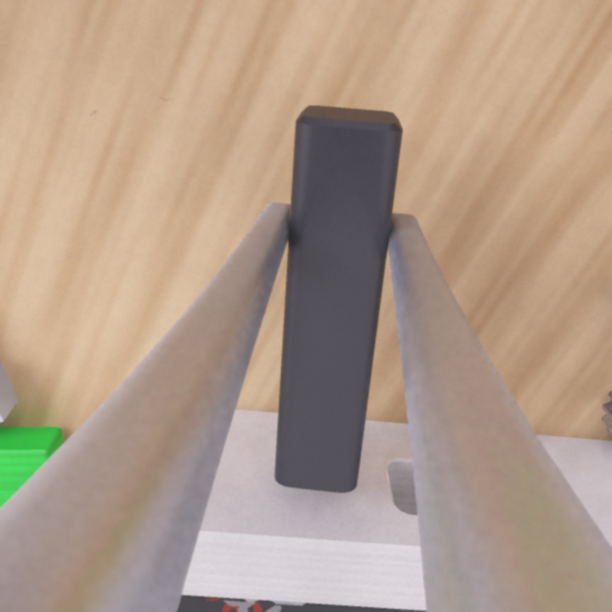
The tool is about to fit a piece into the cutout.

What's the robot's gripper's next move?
Tilt the piece's rear end 2 degrees to the right, pivoting on its tip. Twist it 5 degrees anticlockwise, as seen from its rear end. Shift the piece 24.8 mm to the right and 10.5 mm further from the camera. Then slide it straight in.
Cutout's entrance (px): (430,486)
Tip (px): (316,466)
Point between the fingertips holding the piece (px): (340,218)
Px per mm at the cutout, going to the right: 4.6
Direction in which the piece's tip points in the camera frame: [-0.07, 0.91, 0.41]
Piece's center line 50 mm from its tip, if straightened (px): (350,244)
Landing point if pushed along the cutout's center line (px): (313,490)
